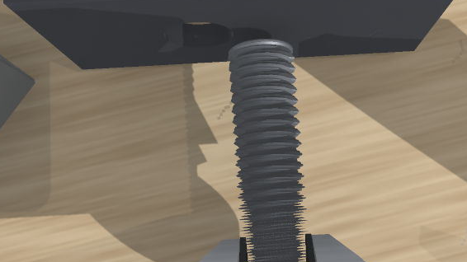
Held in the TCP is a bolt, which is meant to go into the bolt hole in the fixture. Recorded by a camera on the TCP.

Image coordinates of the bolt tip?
[260, 50]

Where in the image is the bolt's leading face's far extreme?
[259, 61]

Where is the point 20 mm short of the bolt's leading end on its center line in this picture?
[269, 161]

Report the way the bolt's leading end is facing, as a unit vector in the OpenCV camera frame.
[-0.08, -0.99, 0.09]

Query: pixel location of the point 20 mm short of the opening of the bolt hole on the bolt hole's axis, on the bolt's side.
[204, 146]

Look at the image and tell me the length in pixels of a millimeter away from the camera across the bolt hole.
2.1

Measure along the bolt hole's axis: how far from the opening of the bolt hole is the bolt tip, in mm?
3.4 mm

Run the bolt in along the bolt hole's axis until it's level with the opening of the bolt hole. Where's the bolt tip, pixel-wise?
[259, 31]

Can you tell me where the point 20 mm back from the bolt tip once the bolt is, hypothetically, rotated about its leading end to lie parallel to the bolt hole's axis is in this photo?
[266, 161]

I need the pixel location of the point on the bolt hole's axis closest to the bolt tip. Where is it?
[199, 54]

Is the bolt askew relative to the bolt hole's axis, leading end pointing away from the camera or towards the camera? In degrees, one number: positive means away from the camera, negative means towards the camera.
1

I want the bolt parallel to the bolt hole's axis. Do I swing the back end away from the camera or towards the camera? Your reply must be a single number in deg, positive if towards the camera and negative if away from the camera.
-1

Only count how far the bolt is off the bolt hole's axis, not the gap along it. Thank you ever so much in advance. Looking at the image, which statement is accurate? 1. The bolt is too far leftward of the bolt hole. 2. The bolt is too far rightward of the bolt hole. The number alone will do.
2

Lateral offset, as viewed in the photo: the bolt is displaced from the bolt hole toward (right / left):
Right
